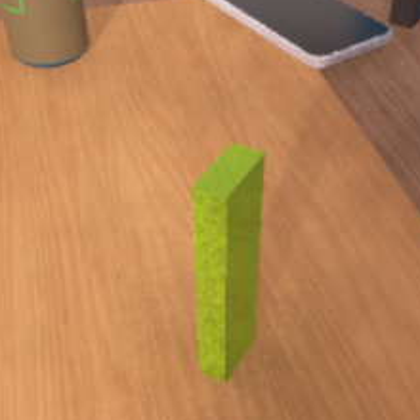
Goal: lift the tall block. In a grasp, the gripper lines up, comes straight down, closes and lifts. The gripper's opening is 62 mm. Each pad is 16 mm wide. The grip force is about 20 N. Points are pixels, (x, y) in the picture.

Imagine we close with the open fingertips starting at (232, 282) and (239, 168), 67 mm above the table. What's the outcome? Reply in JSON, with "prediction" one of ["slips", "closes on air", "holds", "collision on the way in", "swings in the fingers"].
{"prediction": "holds"}
